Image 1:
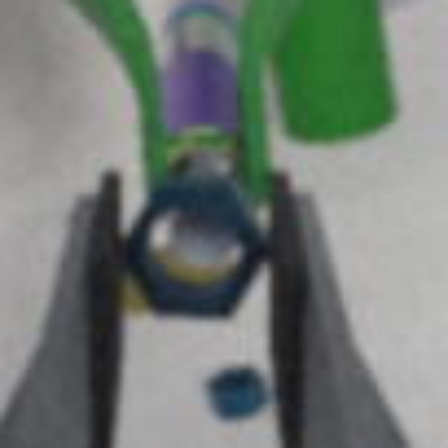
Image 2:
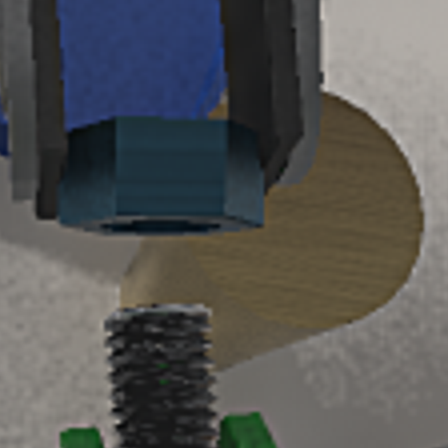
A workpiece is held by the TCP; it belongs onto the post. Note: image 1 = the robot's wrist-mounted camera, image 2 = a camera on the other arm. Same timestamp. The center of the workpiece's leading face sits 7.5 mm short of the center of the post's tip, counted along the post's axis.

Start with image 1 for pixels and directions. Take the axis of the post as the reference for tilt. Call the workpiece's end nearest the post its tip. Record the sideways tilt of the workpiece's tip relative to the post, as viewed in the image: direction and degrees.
Right, 4°
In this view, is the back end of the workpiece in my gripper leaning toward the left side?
Yes
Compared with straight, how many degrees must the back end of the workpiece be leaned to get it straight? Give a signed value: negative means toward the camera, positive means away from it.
+8°
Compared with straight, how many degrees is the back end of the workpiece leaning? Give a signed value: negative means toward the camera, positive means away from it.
-8°
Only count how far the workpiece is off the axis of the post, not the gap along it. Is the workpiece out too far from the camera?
No
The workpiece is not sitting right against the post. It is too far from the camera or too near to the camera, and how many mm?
Too near to the camera, by 2.3 mm.
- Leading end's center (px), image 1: (197, 238)
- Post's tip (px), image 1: (203, 234)
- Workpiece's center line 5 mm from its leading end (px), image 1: (195, 247)
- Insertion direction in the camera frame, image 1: [0.01, -0.32, 0.95]
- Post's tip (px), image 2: (156, 313)
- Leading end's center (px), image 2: (160, 227)
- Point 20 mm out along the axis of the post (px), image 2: (140, 102)
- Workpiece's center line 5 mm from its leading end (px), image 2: (160, 171)
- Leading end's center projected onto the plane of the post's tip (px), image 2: (166, 308)
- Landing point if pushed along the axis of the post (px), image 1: (197, 218)
